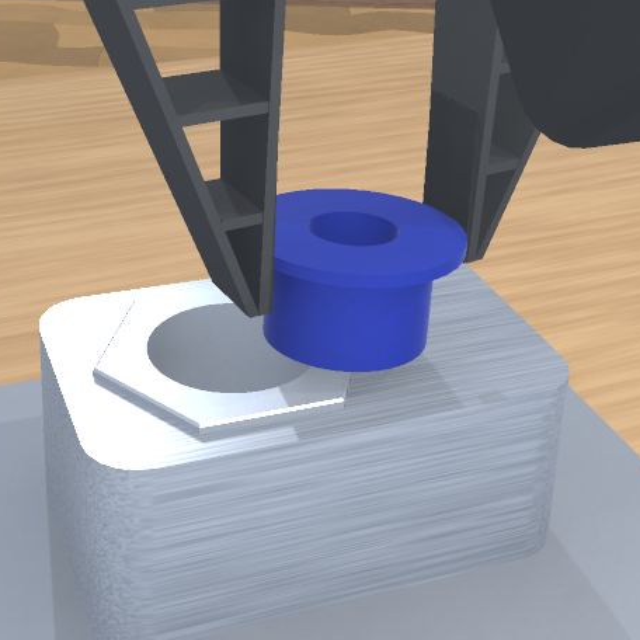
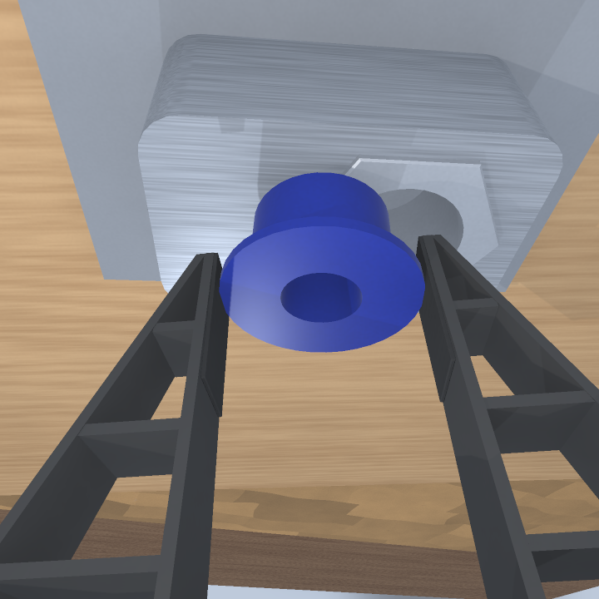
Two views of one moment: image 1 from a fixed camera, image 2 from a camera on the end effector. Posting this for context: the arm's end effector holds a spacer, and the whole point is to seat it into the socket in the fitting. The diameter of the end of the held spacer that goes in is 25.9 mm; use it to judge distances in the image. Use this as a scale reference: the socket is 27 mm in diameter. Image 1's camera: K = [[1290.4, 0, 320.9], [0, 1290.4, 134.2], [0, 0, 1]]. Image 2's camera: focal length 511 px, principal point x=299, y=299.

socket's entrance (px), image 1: x=232, y=345
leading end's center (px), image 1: x=344, y=332
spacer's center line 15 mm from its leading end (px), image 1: x=352, y=244
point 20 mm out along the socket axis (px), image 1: x=235, y=231
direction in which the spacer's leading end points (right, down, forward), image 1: [-0.07, 0.95, 0.30]
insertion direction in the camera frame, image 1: [-0.04, 0.93, 0.37]
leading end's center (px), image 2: x=321, y=226
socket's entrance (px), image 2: x=397, y=241
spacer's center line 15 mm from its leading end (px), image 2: x=321, y=287
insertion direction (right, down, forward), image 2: [-0.03, -0.76, 0.65]
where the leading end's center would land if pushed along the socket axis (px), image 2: x=320, y=217
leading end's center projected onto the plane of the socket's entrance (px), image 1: x=343, y=347

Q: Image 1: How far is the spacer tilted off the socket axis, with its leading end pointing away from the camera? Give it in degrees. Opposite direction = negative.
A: -4.1

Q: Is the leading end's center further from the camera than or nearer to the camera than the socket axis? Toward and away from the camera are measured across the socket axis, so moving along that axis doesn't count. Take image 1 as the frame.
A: further

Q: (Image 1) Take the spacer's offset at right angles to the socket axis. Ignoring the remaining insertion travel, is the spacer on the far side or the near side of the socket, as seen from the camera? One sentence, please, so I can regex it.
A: It is on the far side.

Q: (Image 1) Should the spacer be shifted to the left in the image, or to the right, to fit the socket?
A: It should be shifted to the left.

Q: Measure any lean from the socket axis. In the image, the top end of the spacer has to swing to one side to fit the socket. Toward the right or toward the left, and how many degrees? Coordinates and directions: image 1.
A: Toward the left, 1.6°

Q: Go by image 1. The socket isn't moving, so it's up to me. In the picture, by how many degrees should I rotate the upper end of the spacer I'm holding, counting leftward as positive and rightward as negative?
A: 1.6°

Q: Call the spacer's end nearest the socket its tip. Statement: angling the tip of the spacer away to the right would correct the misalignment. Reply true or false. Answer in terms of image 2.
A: false

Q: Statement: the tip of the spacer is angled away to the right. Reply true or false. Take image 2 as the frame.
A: true
